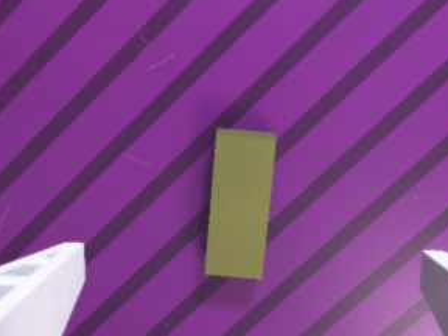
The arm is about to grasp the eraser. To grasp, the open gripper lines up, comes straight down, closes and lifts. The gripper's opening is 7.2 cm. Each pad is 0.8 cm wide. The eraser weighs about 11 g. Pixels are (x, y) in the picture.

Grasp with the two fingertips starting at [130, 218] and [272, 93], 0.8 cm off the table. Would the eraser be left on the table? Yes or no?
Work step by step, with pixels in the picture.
Way in: clear.
The fingers overlap it by 0.4 cm from their tips.
They only catch its edge, so the first finger pushes it aside.
Answer: Yes
